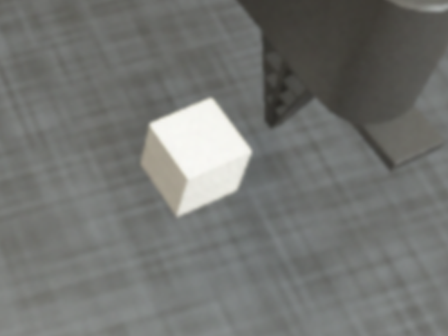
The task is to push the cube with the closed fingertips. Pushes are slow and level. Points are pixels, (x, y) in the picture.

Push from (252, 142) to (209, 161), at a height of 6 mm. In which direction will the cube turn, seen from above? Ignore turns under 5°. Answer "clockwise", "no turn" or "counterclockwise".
no turn

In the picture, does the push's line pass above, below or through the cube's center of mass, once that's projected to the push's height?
Through it

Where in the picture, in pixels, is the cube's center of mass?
(193, 157)
